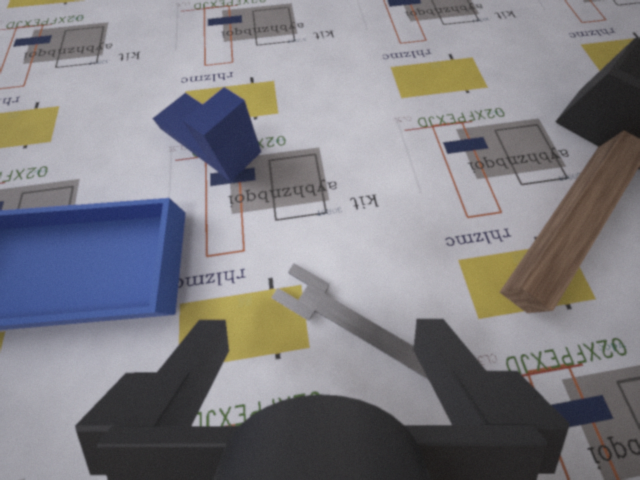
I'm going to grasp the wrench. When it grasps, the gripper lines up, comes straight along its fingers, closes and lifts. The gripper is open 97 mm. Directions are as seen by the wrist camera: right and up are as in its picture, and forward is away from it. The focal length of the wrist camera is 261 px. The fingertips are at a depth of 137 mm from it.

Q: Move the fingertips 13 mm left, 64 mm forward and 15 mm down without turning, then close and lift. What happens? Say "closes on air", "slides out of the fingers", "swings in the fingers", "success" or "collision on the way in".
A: collision on the way in
